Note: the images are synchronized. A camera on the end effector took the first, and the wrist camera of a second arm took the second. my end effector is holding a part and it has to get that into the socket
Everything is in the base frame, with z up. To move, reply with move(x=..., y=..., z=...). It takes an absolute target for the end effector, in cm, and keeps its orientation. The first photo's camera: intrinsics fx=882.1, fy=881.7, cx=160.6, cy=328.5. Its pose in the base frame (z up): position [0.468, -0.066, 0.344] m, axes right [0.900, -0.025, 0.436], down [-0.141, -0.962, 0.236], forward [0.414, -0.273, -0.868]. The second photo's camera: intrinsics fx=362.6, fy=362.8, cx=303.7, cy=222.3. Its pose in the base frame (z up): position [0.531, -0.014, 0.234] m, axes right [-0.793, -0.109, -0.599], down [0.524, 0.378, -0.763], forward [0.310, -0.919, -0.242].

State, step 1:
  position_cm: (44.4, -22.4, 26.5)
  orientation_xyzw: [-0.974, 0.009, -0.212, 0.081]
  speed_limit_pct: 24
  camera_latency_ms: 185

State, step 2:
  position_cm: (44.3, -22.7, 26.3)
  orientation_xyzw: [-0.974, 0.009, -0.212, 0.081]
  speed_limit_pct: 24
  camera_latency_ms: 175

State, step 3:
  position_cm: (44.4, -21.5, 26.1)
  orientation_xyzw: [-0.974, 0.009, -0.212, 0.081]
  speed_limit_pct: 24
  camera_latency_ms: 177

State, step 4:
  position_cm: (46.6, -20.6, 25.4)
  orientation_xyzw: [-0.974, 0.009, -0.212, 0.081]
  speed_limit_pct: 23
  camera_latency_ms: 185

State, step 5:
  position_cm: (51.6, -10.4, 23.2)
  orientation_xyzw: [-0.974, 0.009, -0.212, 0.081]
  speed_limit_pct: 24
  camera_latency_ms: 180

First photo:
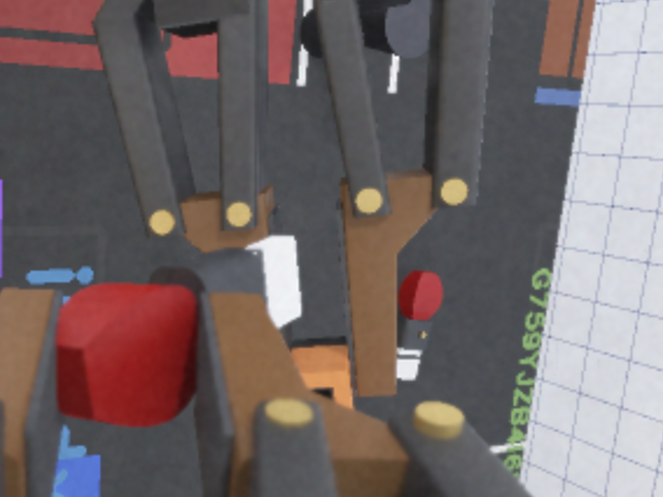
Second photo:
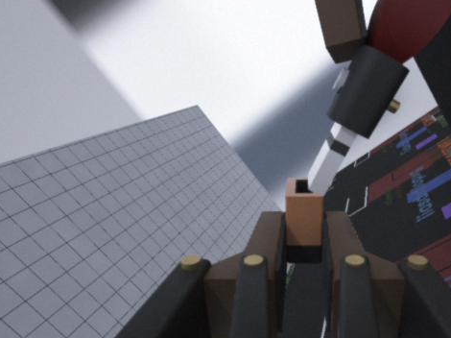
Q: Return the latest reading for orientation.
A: [-0.974, 0.009, -0.212, 0.081]
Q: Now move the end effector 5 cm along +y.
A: move(x=51.6, y=-5.4, z=23.2)
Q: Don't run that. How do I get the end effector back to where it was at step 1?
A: move(x=44.4, y=-22.4, z=26.5)
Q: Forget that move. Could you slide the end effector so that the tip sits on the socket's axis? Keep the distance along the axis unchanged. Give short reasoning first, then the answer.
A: Now at (51.6, -10.4, 23.2)
Move by (0.5, -3.2, 0.4)
x: 51.6 + 0.5 = 52.1
y: -10.4 - 3.2 = -13.6
z: 23.2 + 0.4 = 23.6
So: move(x=52.1, y=-13.6, z=23.6)
